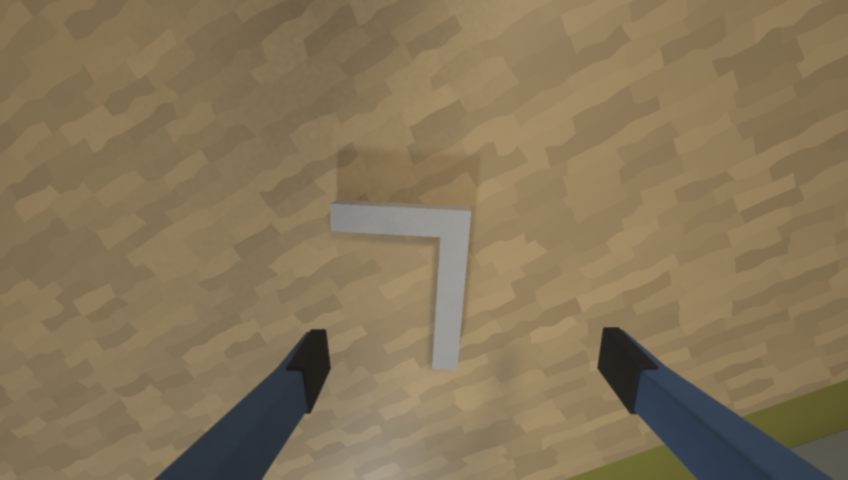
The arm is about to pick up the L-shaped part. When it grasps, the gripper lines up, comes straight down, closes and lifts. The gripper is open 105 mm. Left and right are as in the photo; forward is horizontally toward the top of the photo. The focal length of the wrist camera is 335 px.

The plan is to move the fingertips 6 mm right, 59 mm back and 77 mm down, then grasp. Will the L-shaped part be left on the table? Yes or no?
No
